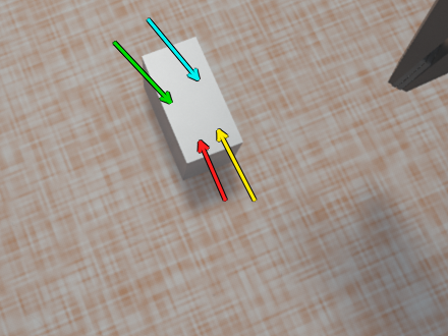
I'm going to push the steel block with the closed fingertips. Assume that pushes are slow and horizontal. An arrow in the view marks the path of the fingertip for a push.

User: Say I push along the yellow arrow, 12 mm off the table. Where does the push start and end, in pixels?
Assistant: From (254, 199) to (218, 131)

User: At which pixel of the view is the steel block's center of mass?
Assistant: (189, 111)

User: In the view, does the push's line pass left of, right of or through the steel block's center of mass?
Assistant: Right of it

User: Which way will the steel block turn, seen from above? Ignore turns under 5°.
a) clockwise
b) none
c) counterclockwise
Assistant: c
